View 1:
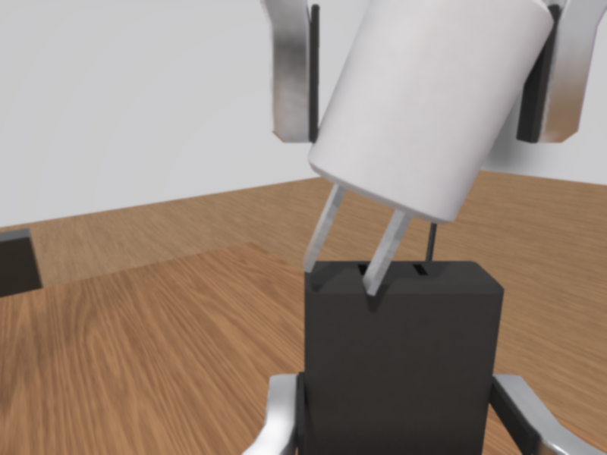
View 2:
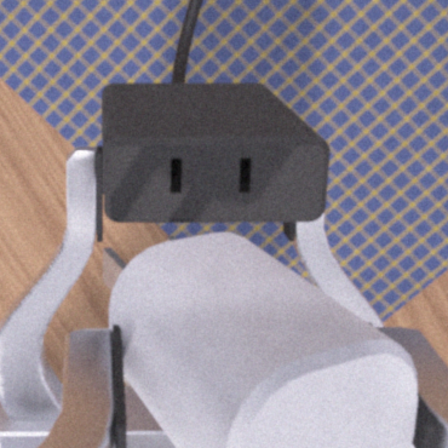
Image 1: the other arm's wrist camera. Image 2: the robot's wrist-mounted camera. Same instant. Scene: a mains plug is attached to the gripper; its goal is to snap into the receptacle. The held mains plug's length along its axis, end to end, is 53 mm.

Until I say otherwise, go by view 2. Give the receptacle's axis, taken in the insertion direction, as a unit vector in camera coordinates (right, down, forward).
[-0.02, -0.23, 0.97]
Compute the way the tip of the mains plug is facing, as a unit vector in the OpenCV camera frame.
[-0.39, -0.21, 0.90]
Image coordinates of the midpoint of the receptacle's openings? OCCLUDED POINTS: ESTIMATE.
(210, 175)
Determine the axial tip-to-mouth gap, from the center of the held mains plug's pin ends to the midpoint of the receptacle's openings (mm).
4 mm
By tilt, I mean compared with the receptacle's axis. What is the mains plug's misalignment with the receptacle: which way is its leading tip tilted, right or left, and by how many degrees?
Left, 21 degrees
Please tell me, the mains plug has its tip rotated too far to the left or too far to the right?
Too far to the left.
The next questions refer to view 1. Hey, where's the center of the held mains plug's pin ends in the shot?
(337, 277)
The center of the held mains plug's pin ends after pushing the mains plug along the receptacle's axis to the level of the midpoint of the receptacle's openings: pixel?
(336, 296)
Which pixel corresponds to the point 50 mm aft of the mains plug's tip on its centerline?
(457, 11)
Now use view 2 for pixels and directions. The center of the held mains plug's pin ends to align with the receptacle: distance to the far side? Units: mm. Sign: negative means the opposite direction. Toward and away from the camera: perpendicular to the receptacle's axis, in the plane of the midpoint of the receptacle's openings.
-10
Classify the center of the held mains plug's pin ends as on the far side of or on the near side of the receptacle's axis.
far side
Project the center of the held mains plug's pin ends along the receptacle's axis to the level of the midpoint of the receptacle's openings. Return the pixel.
(136, 247)
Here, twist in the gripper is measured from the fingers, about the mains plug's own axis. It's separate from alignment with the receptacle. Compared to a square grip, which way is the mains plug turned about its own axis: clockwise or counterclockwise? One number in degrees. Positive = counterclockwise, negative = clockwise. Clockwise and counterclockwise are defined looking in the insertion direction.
0
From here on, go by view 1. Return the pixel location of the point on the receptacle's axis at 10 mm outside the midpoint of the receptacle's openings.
(394, 226)
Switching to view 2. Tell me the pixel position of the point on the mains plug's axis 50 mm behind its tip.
(316, 430)
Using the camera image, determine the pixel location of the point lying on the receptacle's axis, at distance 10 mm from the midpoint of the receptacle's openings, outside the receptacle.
(219, 195)
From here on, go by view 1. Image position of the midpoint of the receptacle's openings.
(391, 269)
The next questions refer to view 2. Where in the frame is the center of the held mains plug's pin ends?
(137, 257)
